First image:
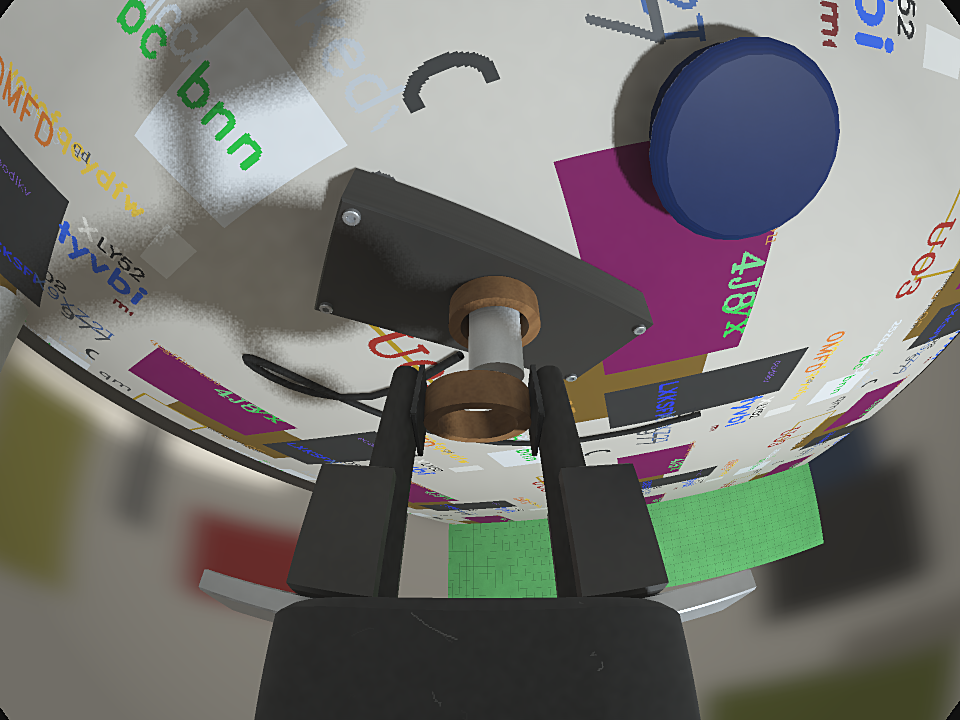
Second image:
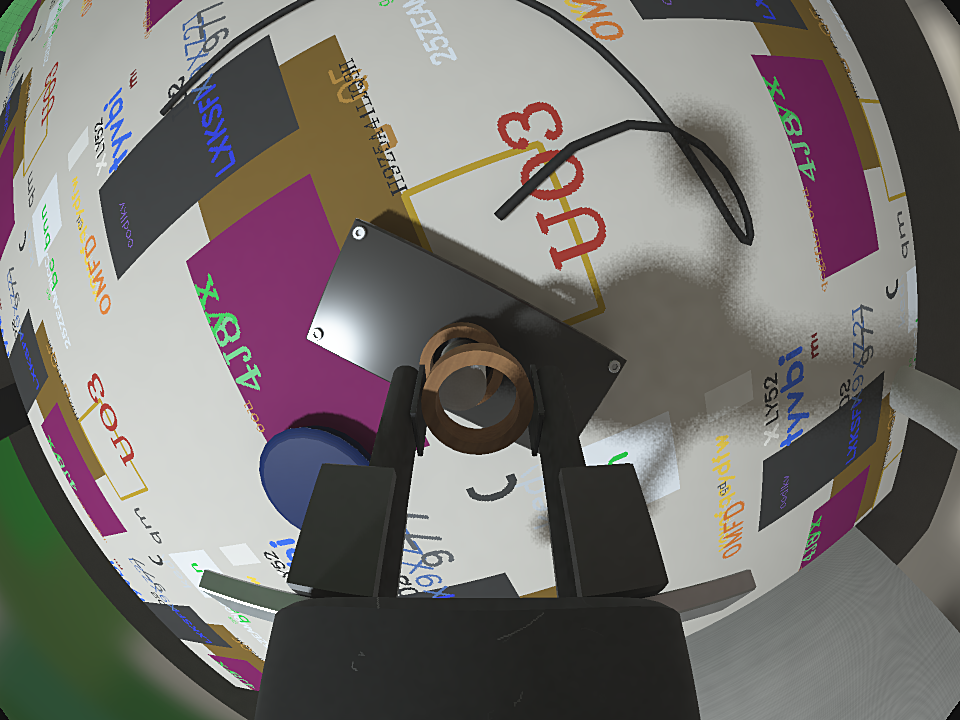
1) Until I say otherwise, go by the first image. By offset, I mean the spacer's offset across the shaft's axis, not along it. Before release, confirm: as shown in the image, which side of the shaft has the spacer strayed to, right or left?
Left
